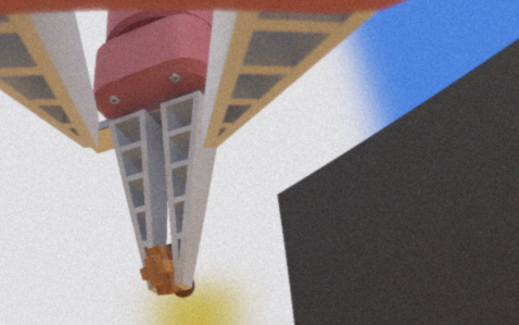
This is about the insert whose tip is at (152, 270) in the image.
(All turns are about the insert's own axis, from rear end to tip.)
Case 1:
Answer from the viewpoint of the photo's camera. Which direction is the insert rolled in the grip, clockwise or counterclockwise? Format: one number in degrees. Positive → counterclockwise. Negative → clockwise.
8
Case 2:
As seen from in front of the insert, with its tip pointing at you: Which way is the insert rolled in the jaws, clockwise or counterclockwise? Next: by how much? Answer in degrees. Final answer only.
Counterclockwise, 8°
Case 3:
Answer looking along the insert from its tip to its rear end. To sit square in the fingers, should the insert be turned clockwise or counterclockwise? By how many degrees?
Clockwise, 8°
